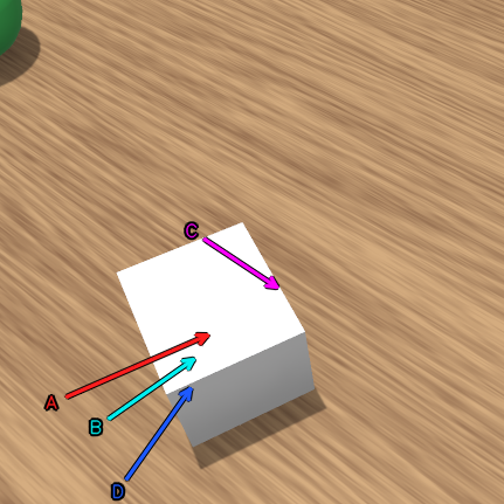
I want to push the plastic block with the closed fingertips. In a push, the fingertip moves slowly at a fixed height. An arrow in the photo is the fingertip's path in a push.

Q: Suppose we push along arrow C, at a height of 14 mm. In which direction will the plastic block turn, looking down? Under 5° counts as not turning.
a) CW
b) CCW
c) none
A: a
